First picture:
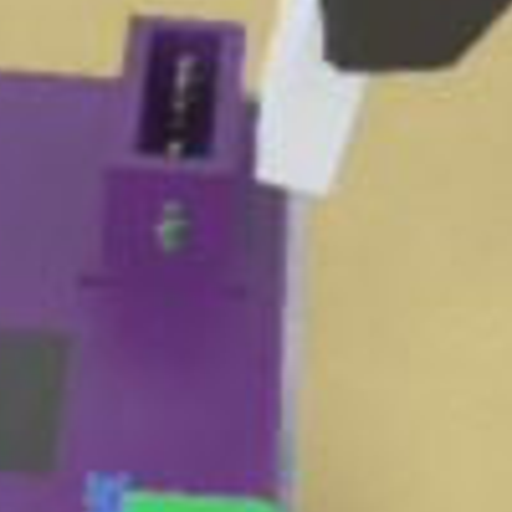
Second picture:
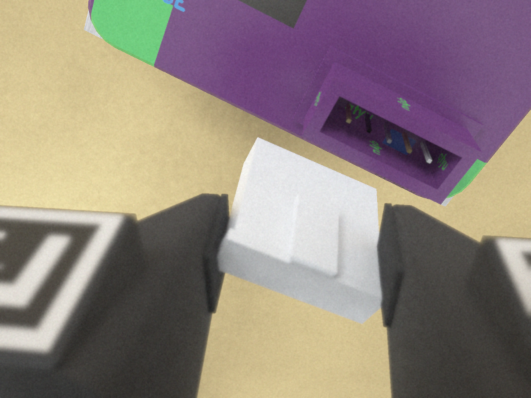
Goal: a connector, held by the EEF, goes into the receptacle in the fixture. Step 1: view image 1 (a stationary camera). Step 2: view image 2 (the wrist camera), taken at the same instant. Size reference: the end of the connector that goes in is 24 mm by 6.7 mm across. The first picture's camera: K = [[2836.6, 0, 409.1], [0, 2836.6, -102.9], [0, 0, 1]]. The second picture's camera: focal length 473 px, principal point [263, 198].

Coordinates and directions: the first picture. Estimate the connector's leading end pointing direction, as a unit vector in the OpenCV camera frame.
[-0.29, 0.89, 0.34]

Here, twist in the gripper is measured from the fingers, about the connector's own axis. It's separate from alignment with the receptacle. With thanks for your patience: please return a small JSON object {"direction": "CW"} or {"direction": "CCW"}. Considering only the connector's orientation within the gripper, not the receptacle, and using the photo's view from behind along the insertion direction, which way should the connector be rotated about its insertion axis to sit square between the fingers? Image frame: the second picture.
{"direction": "CCW"}

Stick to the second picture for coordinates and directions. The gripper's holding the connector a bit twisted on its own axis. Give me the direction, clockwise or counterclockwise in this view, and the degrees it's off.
Clockwise, 24°

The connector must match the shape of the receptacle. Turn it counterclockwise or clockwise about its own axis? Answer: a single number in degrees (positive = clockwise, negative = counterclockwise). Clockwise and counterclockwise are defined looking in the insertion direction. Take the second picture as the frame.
0

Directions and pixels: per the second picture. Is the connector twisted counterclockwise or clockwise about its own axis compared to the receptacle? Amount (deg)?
0 degrees

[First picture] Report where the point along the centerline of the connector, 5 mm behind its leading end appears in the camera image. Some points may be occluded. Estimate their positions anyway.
[307, 86]

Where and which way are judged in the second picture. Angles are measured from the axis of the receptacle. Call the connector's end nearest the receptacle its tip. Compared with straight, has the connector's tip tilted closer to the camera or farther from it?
Closer to the camera.

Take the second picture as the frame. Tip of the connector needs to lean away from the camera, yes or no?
Yes

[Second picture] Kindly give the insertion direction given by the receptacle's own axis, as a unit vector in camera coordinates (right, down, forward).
[0.14, -0.50, 0.86]

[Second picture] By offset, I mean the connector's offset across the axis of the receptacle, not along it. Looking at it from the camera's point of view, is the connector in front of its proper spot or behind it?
behind

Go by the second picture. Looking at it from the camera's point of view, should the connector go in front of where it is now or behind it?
front

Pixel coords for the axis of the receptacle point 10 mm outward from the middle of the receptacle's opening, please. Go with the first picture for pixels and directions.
[186, 2]

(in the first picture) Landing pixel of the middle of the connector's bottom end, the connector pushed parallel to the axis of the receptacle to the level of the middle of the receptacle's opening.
[290, 153]

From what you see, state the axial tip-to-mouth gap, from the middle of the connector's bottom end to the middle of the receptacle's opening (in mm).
2 mm

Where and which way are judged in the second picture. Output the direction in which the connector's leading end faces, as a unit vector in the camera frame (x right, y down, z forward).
[0.14, -0.67, 0.73]

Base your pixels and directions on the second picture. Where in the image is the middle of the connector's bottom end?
[310, 175]

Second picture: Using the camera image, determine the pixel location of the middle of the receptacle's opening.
[390, 144]

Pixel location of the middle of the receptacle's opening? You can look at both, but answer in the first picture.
[180, 90]

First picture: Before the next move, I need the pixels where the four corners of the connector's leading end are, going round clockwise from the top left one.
[261, 70], [326, 87], [325, 199], [255, 180]

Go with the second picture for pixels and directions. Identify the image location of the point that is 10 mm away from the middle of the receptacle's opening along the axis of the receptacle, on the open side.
[395, 169]

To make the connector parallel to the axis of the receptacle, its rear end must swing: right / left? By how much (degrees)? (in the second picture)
right, 1 degree

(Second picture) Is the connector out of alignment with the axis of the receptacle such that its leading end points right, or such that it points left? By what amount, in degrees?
right, 1 degree

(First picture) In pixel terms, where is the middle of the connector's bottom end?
[292, 132]

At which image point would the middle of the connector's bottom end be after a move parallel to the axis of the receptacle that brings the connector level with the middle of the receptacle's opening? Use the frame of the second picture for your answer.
[310, 169]

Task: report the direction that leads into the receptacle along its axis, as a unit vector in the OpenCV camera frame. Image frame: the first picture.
[-0.10, 0.89, 0.45]
